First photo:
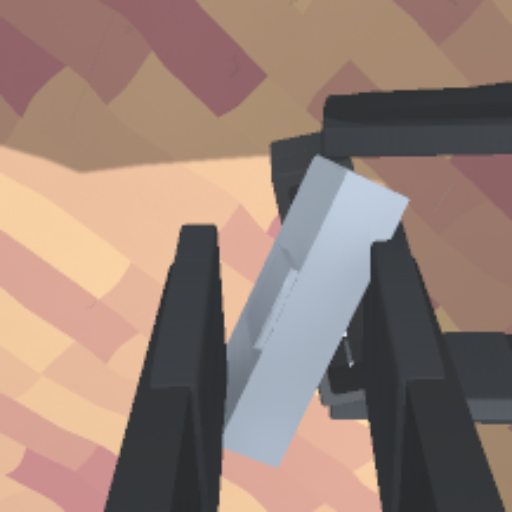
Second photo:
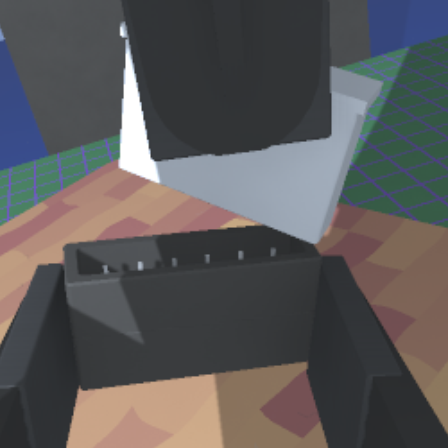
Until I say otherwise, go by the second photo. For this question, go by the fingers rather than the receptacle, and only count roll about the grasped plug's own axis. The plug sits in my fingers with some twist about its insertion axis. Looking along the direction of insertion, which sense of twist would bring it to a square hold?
Counterclockwise
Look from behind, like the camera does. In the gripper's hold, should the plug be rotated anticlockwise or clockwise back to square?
It should be rotated anticlockwise by 27 degrees.
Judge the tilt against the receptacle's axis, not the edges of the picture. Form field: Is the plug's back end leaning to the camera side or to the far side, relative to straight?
The back end leans 5° to the camera side.
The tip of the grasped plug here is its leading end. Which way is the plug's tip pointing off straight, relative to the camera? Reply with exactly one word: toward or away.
away
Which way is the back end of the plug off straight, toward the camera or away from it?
Toward the camera, by 5°.
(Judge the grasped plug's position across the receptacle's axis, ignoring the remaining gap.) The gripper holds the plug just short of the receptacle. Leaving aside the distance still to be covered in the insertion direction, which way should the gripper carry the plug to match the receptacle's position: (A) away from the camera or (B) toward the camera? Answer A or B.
B
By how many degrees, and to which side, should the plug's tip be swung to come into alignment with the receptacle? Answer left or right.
8 degrees, right
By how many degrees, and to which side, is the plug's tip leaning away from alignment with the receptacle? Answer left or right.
8 degrees, left
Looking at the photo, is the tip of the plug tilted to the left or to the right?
To the left.
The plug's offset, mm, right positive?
5.4 mm
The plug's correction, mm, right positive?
-5.4 mm
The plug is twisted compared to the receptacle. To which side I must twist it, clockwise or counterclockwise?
Counterclockwise
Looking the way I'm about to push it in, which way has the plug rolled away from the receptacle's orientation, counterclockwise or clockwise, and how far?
Clockwise, 38°.
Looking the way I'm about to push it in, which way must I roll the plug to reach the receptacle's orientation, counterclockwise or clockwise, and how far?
Counterclockwise, 38°.
